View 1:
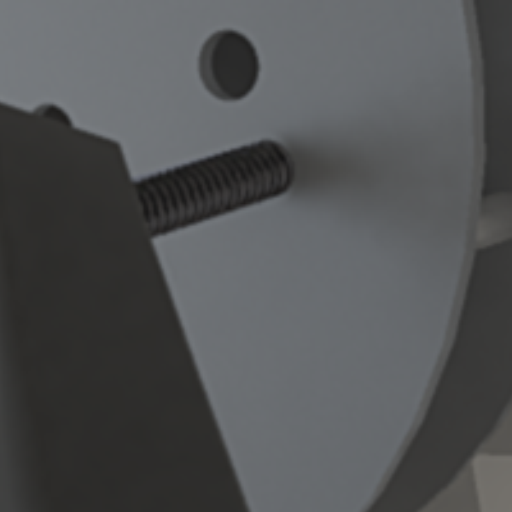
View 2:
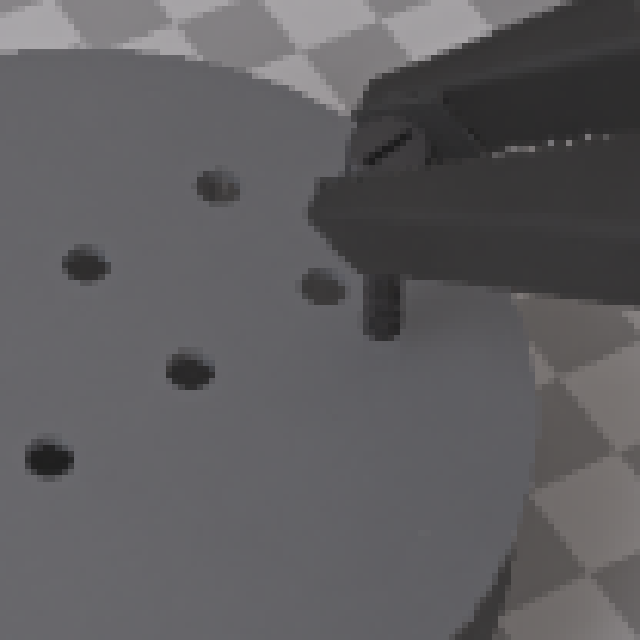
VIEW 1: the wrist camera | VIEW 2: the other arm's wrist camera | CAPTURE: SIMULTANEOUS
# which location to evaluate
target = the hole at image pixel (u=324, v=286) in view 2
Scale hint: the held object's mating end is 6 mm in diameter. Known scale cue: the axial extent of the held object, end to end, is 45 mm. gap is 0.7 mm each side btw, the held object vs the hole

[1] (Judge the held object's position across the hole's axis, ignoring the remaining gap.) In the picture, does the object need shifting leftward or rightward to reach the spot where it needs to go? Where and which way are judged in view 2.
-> It needs shifting leftward.

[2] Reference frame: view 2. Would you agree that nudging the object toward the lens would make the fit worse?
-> Yes

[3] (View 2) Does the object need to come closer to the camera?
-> No.

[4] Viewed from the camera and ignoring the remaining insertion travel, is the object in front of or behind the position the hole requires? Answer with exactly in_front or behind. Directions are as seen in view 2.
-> in_front

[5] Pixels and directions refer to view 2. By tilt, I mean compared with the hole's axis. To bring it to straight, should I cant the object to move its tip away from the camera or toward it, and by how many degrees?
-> Tip toward the camera, 6°

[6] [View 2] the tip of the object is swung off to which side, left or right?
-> right

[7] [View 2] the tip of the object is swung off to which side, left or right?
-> right
